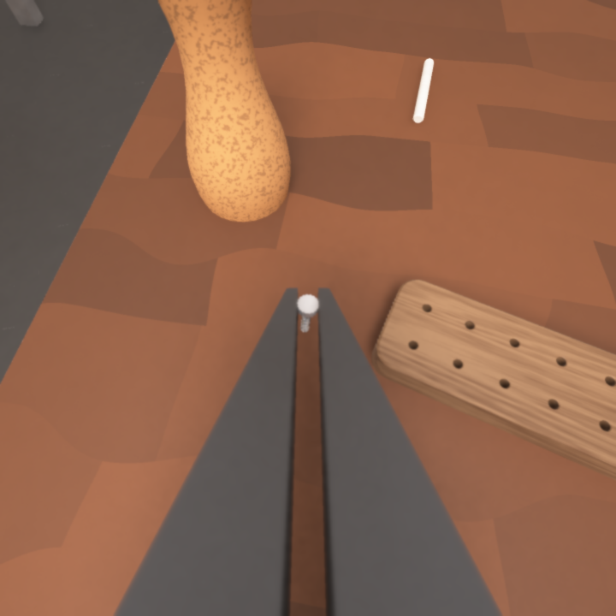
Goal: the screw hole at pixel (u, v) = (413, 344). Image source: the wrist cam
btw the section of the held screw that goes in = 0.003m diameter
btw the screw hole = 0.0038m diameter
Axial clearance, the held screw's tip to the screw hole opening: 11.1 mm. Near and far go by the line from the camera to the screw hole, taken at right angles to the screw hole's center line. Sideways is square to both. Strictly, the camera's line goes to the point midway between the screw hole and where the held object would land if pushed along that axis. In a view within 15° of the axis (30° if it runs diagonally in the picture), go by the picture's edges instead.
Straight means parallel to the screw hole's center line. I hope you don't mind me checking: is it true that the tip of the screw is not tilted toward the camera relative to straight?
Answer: No
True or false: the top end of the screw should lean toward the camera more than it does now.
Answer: True
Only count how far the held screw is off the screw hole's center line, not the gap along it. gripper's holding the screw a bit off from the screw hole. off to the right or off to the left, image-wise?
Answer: to the left
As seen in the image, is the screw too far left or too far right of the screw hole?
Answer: Too far left
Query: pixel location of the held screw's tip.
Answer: (304, 328)
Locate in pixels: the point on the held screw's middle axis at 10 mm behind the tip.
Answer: (306, 315)
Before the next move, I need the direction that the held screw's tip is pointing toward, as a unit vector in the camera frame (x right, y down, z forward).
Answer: [-0.07, 0.49, 0.87]
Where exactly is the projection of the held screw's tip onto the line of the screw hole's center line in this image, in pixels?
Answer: (421, 334)
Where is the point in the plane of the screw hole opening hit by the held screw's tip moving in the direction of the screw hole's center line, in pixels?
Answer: (305, 339)
